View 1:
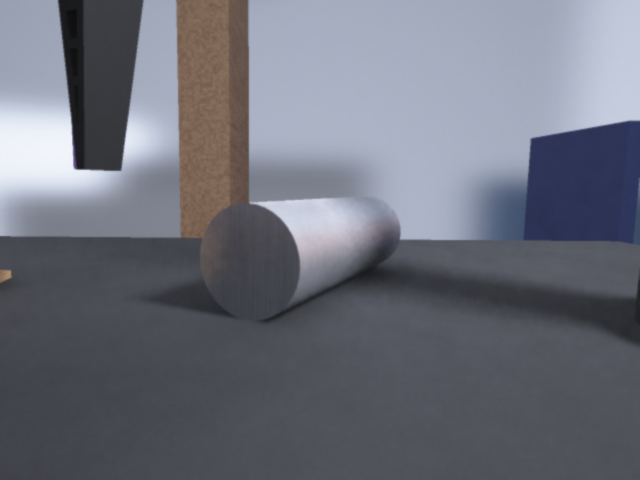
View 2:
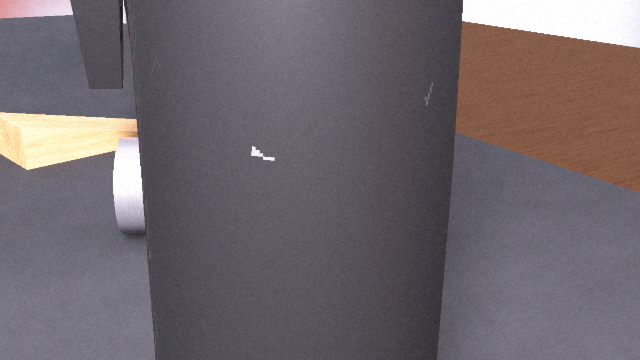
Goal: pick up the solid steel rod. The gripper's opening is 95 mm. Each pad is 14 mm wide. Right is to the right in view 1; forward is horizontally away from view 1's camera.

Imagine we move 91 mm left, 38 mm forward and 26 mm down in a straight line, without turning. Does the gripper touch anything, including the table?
No.
